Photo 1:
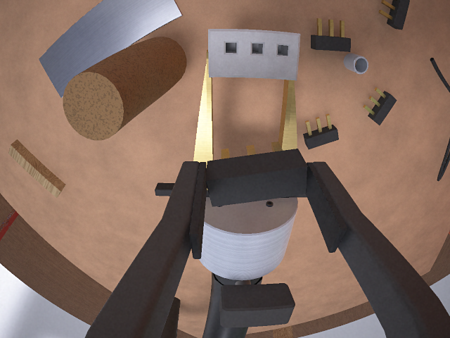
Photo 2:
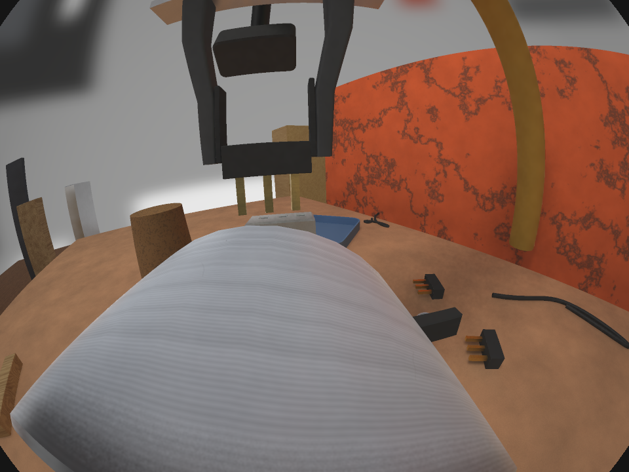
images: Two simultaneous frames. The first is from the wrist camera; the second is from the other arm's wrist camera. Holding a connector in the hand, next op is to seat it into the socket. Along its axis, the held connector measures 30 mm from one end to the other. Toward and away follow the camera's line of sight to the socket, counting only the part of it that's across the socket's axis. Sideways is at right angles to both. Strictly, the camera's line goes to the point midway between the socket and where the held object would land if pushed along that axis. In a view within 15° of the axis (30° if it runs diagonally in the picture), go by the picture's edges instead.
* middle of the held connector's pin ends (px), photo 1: (250, 148)
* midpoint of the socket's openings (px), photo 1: (257, 48)
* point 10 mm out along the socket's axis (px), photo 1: (260, 49)
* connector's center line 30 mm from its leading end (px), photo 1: (258, 187)
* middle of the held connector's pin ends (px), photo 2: (269, 211)
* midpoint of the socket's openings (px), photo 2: (282, 216)
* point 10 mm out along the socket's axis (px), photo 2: (281, 200)
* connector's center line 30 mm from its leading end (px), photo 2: (265, 144)
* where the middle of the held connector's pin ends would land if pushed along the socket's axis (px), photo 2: (271, 237)
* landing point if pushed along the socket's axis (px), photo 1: (248, 138)

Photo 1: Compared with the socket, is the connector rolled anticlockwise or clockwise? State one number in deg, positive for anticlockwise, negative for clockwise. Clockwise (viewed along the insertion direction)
+9.4

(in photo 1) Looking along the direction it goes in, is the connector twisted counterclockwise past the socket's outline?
Yes.

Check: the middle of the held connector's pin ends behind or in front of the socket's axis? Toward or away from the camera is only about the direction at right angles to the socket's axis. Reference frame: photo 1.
behind

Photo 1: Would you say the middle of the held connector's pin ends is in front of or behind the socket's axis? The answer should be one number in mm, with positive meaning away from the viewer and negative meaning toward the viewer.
+41

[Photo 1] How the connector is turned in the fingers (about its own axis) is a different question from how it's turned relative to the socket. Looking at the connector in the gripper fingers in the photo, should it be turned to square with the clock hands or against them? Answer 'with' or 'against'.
with

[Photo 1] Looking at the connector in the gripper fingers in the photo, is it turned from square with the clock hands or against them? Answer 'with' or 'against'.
against
